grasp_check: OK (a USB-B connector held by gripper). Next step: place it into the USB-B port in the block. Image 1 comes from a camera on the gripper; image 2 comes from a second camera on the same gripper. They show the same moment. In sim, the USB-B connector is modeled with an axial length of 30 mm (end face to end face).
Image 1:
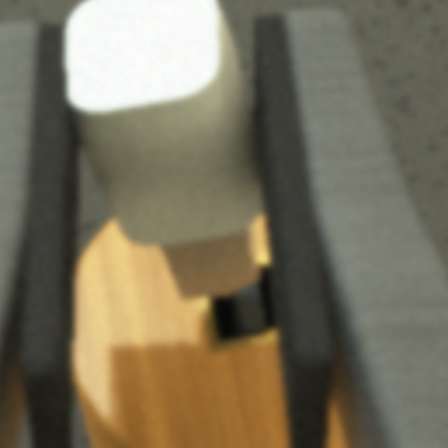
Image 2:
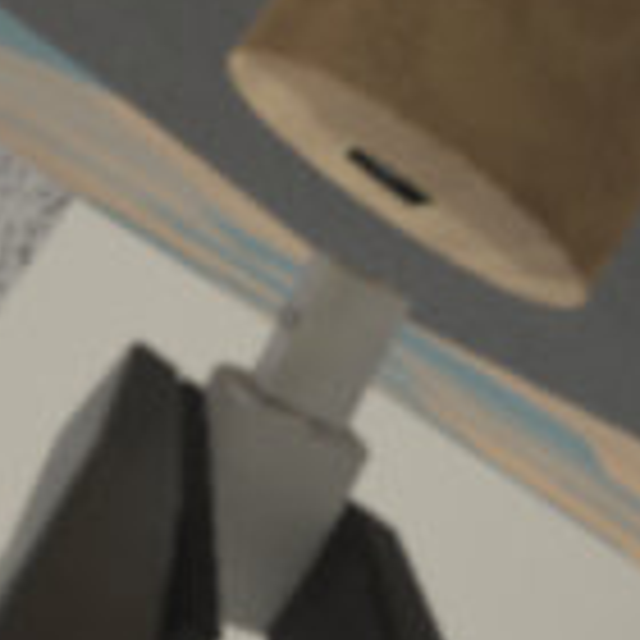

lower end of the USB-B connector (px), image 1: [219, 261]
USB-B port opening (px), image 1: [249, 298]
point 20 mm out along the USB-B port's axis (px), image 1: [245, 185]
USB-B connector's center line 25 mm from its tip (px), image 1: [155, 83]
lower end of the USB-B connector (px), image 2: [360, 272]
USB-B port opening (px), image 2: [387, 177]
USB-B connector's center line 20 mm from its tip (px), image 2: [249, 488]
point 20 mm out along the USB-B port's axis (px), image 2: [246, 381]
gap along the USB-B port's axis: 0.75 cm
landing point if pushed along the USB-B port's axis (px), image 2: [412, 196]
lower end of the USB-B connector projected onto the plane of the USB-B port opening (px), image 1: [222, 300]
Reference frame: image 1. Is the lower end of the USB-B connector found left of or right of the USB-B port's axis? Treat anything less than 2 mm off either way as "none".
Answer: left
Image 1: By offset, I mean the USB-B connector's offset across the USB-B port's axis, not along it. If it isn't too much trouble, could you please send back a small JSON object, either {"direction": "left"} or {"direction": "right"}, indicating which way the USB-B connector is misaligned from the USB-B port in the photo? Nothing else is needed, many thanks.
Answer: {"direction": "left"}
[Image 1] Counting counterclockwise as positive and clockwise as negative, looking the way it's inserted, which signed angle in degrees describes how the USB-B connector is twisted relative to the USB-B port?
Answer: -7.2°
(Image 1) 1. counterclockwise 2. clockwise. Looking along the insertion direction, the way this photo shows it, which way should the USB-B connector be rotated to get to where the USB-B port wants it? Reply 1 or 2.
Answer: 1
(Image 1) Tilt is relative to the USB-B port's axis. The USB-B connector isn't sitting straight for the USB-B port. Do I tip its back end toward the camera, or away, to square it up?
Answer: Toward
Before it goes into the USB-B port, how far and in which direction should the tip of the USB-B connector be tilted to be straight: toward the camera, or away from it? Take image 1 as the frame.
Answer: 5.8° away from the camera
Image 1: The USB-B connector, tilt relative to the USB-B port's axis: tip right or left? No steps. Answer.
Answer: right
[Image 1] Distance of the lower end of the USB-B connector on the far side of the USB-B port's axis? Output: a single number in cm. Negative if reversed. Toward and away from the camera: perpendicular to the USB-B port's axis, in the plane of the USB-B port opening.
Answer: -0.01
